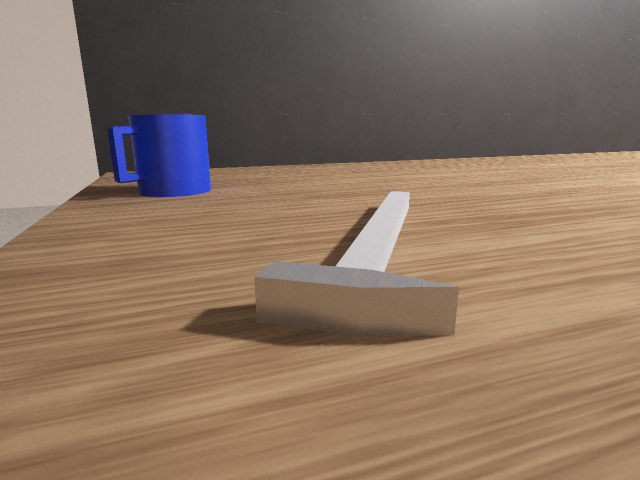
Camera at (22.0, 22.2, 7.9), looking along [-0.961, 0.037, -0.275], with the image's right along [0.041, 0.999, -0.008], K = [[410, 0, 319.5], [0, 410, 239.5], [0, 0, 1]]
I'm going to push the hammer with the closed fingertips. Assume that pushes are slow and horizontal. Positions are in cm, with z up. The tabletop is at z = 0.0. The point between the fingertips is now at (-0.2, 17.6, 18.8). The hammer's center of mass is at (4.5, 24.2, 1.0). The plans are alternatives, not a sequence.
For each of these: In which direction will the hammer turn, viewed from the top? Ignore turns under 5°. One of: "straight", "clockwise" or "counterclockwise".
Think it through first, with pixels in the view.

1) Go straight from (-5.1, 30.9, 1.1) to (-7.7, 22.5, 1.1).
Center of mass: (348, 280)
Path: (430, 225) to (308, 218)
Looking along the push, its line passes 11.1 cm right of the center of mass.
Pushing on the right turns it counterclockwise.
Answer: counterclockwise

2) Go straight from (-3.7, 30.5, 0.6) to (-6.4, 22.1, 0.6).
Center of mass: (348, 280)
Path: (431, 237) to (303, 229)
Looking along the push, its line passes 9.7 cm right of the center of mass.
Pushing on the right turns it counterclockwise.
Answer: counterclockwise

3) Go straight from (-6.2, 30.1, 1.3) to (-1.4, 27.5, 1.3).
Center of mass: (348, 280)
Path: (415, 219) to (393, 237)
Looking along the push, its line passes 0.1 cm left of the center of mass.
That leaves almost no lever to turn it.
Answer: straight

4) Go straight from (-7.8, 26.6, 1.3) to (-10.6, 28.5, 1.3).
Center of mass: (348, 280)
Path: (363, 215) to (382, 207)
Looking along the push, its line passes 4.9 cm left of the center of mass.
The fingertip meets that side 74° from head-on, so it slides along it, and the force ends up near the center of mass.
Answer: straight

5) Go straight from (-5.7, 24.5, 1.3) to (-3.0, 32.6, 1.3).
Center of mass: (348, 280)
Path: (337, 222) to (468, 230)
Looking along the push, its line passes 9.7 cm left of the center of mass.
Pushing on the left turns it clockwise.
Answer: clockwise

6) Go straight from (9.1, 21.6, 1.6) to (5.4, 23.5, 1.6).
Center of mass: (348, 280)
Path: (289, 315) to (336, 276)
Looking along the push, its line passes 0.1 cm left of the center of mass.
That leaves almost no lever to turn it.
Answer: straight
